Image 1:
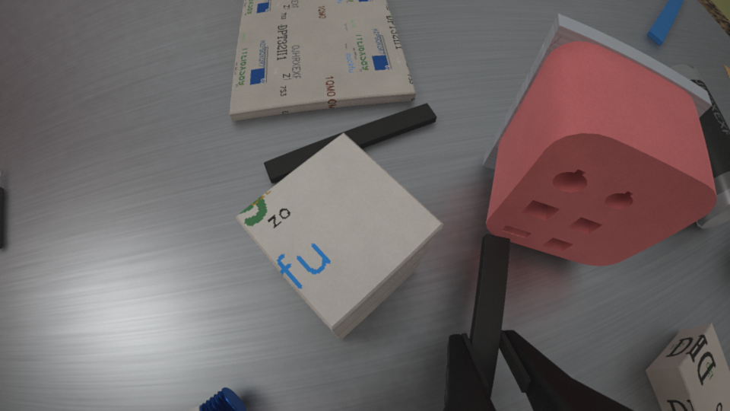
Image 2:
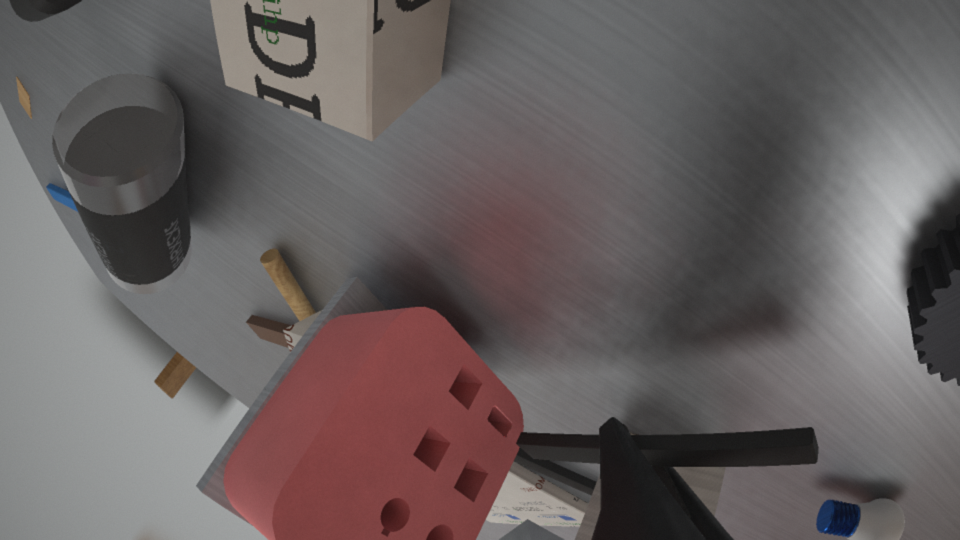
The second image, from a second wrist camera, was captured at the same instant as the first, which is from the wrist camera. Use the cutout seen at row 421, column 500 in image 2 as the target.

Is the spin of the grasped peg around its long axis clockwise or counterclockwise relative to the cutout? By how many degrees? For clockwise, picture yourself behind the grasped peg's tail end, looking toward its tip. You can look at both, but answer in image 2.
0°
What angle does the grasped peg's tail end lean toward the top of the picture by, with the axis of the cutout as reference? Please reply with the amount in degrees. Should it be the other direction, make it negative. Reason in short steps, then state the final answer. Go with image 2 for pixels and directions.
Tip at [526, 445]
50 mm back along its center line: [687, 451]
If it were straight, that would be at [692, 460]
The difference has a component of 9.2 px toward the top of the picture
At about 4.27 px/mm, that's 9.2 / 4.27 = 2.2 mm
Its tail end leans asin(2.2 / 50) = 3° that way, so its tip points toward the bottom of the picture
Final answer: 3
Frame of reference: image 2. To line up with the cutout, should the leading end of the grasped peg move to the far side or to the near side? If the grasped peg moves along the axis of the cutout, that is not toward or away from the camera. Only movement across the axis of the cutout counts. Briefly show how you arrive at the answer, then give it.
Image 2: tip at [526, 445], cutout at [500, 421]
Image 1: tip at [496, 237], cutout at [516, 232]
Let g be the gap along the axis, d the offset away from image 2's camera, and s the offset downward in image 2
s ≈ 6.0 mm
In image 2 it looks 8.3 mm out along the axis: 0.76 g + 0.65 d - 0.02 s = 8.3
In image 1 it looks -6.8 mm across the axis (right is positive): -0.99 d - 0.11 s = -6.8
Solving: g = 5.8 mm, d = 6.2 mm
Final answer: Near side
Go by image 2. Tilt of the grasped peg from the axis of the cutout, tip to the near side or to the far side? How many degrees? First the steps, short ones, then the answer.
If it were straight, the grasped peg would be seen about 53° from end-on
It's seen about 48° from end-on
Its tail end leans 53 - 48 = 5° to the near side, so its tip points to the far side
Final answer: 5° to the far side
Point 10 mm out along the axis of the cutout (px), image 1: [512, 257]
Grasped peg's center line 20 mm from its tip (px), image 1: [490, 293]
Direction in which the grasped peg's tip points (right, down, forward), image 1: [0.21, -0.89, 0.40]
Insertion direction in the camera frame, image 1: [0.31, -0.87, 0.40]
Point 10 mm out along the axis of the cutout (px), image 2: [527, 424]
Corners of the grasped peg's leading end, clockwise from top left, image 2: [520, 433], [536, 447], [532, 457], [515, 443]
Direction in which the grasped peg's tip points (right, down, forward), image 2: [-0.67, 0.20, 0.72]
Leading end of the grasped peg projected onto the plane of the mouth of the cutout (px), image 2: [511, 443]
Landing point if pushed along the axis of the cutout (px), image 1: [498, 223]
